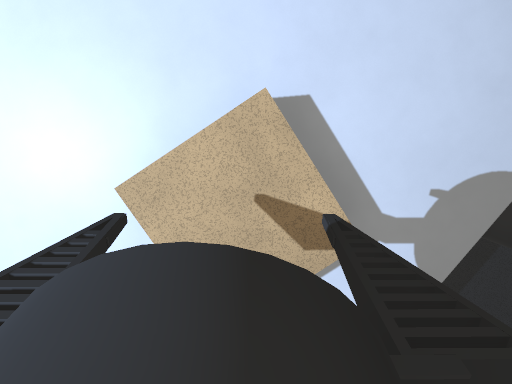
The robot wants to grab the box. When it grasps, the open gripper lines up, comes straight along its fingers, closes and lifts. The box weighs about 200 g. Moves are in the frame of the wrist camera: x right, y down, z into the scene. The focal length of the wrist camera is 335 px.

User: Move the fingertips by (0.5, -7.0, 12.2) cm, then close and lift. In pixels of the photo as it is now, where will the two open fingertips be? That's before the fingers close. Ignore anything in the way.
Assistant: (191, 119) and (298, 120)

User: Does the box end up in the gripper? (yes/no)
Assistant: no

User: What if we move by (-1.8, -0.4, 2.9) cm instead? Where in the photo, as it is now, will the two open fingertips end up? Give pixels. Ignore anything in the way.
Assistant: (113, 207) and (277, 207)

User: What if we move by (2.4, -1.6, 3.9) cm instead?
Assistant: (196, 184) and (350, 185)
